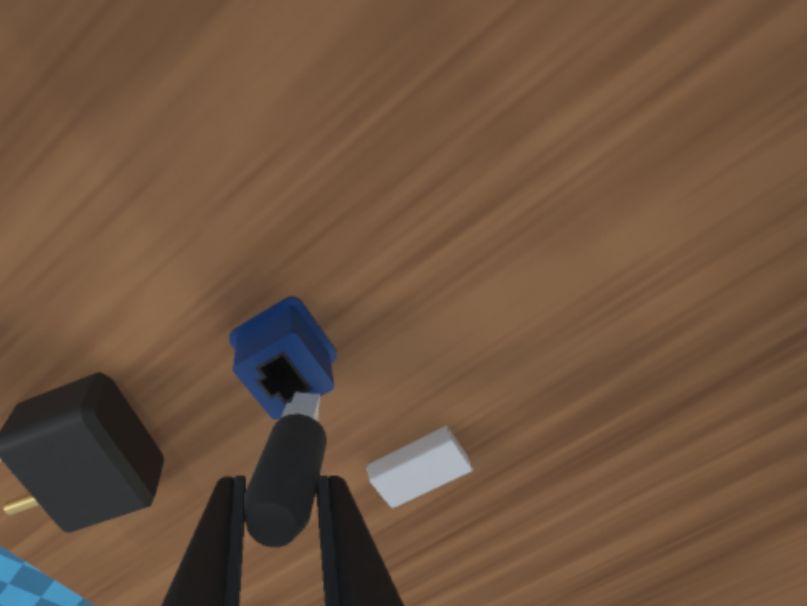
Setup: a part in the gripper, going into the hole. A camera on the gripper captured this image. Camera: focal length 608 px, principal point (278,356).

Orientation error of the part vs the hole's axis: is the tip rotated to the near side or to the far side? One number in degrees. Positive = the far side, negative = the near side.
11.5
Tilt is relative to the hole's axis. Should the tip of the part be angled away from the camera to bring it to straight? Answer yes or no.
no
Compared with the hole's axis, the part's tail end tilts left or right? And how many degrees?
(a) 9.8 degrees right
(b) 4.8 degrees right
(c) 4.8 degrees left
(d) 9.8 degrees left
d
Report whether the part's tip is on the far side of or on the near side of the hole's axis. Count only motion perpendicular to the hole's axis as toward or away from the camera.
far side
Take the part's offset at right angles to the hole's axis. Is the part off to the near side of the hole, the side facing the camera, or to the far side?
far
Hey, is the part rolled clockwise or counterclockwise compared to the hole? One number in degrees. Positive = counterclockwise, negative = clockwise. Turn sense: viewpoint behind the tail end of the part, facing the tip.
-33.0
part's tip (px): (307,412)
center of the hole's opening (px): (284,378)
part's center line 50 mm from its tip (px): (271,523)
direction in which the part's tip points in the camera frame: [0.18, -0.34, 0.93]
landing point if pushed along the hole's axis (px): (307,409)
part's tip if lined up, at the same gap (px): (284,382)
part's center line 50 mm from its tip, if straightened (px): (318,564)
